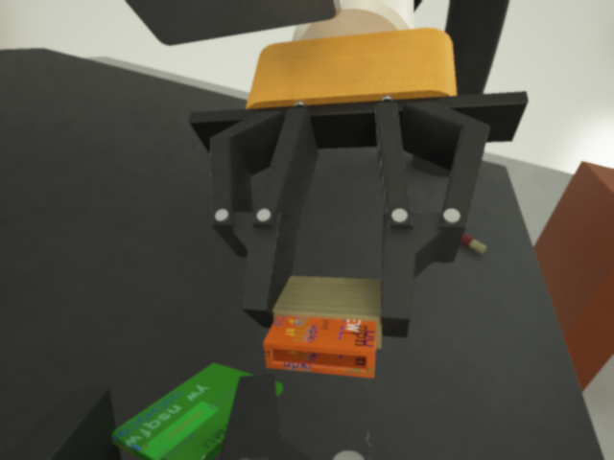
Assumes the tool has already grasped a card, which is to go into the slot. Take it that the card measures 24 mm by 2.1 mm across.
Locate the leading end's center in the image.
(246, 375)
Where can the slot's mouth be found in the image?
(317, 360)
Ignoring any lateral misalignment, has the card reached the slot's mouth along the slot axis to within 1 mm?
No
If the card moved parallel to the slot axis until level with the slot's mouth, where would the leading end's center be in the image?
(255, 358)
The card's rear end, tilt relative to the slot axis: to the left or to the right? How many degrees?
20.2 deg left
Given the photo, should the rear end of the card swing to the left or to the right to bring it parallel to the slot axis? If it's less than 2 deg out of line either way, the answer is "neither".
Right
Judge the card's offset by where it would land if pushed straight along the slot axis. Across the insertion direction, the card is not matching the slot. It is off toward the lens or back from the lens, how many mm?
Back from the lens, 8.3 mm.
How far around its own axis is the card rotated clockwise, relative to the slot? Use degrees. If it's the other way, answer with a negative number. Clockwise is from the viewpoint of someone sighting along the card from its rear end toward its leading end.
-3.6
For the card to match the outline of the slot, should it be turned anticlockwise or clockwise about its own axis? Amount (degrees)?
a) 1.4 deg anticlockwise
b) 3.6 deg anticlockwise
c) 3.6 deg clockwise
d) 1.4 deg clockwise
c
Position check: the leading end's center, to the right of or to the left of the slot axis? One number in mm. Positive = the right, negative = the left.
-16.5
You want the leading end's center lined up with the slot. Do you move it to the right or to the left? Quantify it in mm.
16.5 mm right
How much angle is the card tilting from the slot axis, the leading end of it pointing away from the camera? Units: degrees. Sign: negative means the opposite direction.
1.2
